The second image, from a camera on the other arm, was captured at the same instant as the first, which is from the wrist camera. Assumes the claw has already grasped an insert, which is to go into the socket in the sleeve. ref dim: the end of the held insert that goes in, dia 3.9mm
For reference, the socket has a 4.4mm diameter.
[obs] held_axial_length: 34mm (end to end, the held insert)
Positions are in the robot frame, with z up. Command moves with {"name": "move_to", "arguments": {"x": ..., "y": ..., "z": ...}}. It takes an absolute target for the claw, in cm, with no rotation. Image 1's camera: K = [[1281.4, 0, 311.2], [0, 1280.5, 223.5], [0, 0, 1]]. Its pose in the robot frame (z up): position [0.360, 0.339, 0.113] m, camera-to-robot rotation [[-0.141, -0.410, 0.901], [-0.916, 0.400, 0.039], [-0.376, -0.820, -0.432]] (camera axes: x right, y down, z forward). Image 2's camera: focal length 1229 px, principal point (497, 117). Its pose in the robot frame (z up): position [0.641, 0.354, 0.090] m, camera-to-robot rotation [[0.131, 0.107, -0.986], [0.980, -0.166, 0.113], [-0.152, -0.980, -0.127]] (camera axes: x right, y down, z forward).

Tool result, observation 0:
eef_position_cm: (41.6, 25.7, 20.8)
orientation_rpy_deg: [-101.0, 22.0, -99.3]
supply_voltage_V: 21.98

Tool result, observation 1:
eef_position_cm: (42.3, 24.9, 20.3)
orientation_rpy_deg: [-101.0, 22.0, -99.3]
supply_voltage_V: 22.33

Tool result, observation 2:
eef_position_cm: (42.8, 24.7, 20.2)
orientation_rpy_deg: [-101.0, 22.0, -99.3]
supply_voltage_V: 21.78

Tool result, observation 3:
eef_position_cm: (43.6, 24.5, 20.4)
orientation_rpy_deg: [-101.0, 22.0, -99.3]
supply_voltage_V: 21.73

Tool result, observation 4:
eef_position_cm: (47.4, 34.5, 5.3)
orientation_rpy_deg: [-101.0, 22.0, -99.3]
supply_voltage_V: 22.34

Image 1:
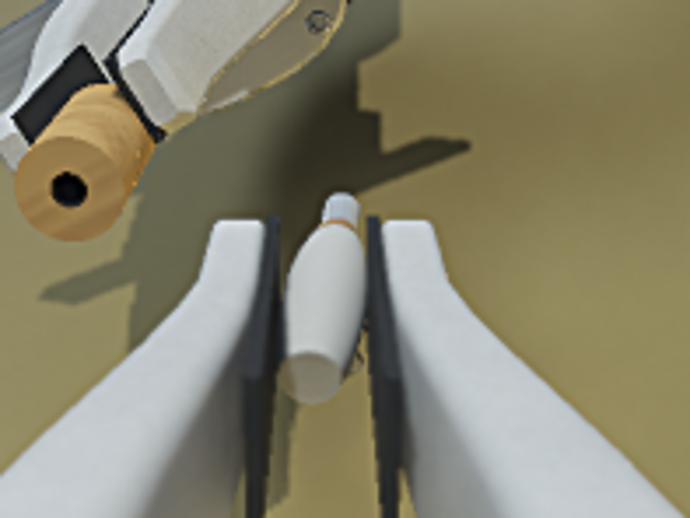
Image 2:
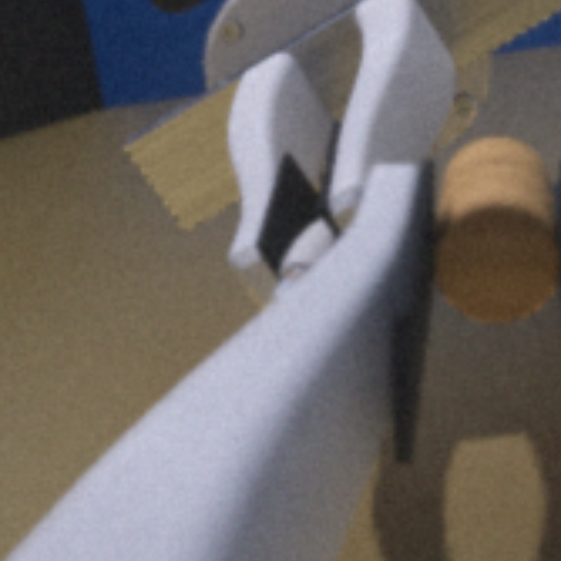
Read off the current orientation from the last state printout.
[-101.0, 22.0, -99.3]
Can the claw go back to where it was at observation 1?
{"name": "move_to", "arguments": {"x": 42.3, "y": 24.9, "z": 20.3}}
